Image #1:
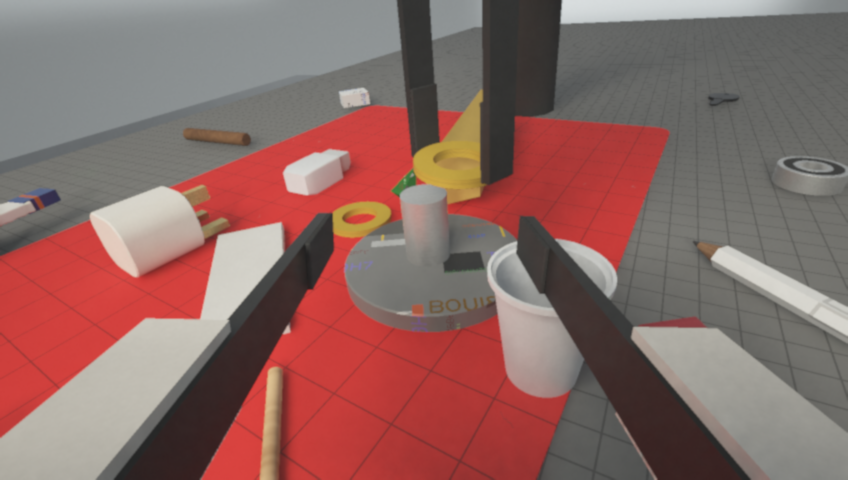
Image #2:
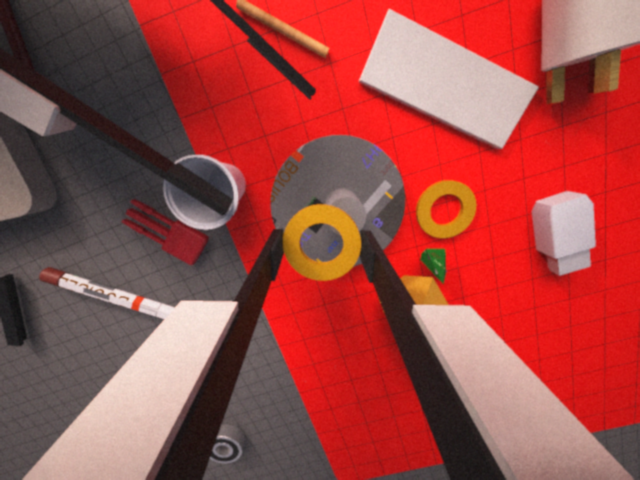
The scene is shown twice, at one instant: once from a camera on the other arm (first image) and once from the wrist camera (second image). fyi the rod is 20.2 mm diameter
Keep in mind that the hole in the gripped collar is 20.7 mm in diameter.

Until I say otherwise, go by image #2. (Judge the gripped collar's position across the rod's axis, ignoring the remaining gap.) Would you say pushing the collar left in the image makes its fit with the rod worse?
Yes
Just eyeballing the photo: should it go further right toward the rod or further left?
It should go further right.
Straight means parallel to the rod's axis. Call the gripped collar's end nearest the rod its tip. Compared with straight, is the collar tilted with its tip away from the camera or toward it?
It's tilted with its tip away from the camera.
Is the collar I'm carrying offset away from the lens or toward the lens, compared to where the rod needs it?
It's offset away from the lens.
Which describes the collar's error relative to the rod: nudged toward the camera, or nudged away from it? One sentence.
It's nudged away from the camera.
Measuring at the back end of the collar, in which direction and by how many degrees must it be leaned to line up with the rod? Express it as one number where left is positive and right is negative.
-5°
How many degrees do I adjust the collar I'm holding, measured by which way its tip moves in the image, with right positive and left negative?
-5°
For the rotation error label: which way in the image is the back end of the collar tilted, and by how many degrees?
Left, 5°
